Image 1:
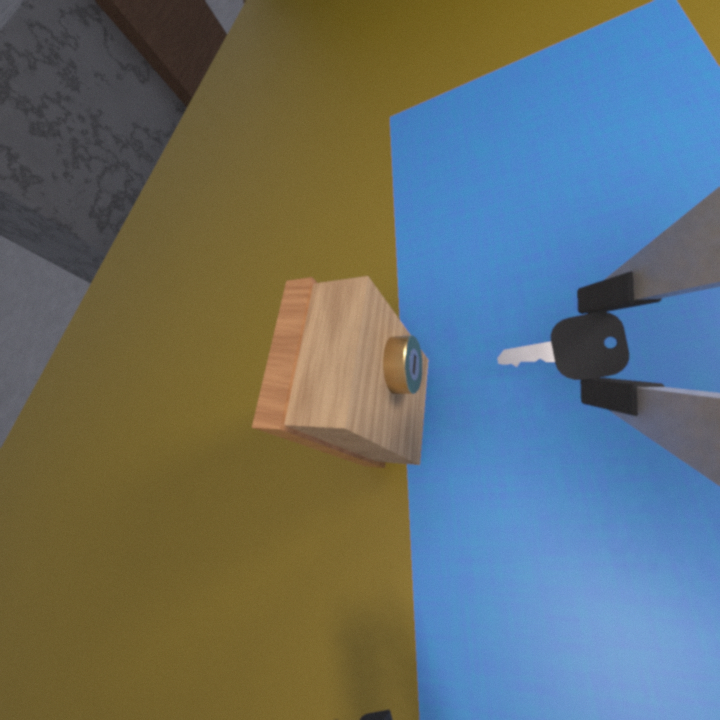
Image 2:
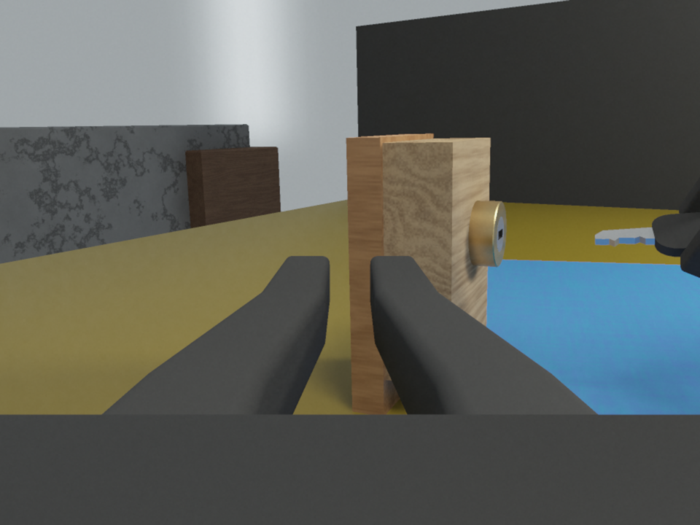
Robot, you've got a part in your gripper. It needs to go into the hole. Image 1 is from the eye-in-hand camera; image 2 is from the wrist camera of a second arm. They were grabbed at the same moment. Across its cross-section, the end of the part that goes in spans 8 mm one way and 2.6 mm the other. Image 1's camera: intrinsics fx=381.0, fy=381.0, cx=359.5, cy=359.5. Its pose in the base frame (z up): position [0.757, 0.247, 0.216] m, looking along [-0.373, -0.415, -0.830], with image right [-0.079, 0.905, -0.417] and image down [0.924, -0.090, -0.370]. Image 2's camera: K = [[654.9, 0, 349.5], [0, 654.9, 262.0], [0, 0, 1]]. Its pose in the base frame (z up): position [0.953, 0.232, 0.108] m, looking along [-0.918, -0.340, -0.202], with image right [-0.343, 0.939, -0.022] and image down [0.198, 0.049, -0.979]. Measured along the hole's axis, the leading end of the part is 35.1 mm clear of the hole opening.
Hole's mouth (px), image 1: (414, 364)
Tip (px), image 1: (498, 360)
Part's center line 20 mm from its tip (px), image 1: (553, 352)
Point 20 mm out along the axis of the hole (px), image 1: (460, 363)
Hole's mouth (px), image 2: (500, 234)
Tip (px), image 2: (595, 239)
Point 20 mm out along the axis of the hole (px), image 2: (553, 236)
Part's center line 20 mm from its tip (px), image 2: (653, 236)
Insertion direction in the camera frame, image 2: [-0.92, -0.06, 0.40]
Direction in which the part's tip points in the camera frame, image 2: [-0.95, 0.06, 0.31]
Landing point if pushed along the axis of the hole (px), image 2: (500, 235)
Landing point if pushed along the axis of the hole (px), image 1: (414, 363)

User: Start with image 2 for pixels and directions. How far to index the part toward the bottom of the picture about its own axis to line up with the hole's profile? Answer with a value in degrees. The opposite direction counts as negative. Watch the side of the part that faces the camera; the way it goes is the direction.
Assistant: -23

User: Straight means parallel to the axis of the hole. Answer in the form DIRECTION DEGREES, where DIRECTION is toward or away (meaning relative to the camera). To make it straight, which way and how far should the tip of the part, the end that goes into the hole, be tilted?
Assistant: away 5

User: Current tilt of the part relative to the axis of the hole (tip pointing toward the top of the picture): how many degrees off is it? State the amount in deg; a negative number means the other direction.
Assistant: -7

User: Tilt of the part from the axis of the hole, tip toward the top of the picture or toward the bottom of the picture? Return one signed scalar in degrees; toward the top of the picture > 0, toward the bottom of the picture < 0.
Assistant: -7

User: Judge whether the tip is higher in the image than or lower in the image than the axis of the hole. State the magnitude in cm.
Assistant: 0.1 cm lower

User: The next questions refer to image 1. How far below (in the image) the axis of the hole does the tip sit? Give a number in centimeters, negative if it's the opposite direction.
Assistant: 0.0

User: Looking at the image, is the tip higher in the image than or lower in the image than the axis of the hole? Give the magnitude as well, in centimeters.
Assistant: 0.0 cm

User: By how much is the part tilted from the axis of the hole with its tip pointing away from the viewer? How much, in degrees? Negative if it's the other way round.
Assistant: +3

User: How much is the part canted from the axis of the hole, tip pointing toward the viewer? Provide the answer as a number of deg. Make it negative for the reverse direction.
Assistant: -3
